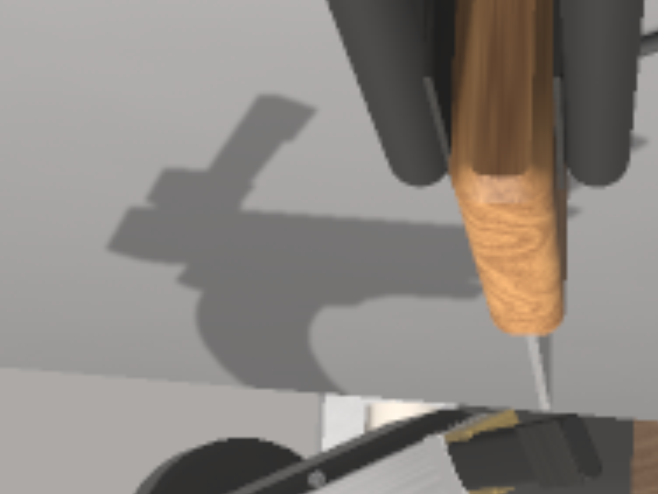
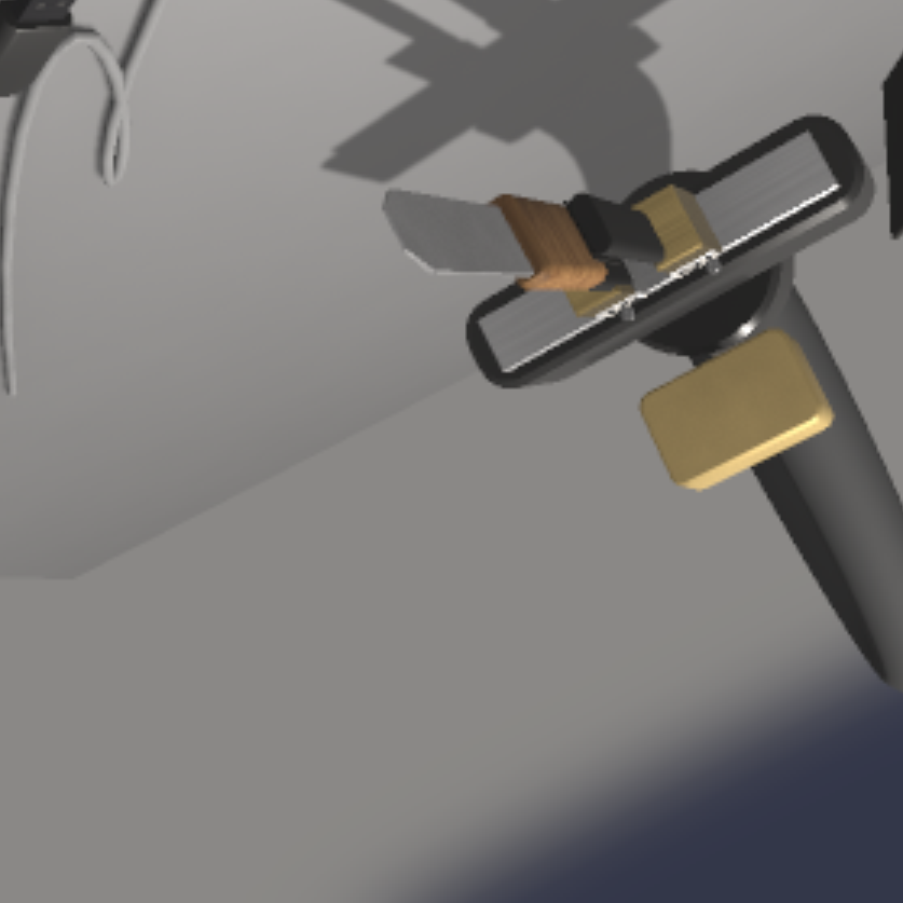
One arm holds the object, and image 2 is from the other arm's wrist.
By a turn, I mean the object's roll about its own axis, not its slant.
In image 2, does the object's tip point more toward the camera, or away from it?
toward
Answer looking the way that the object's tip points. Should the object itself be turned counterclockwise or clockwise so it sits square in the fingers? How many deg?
1 deg counterclockwise
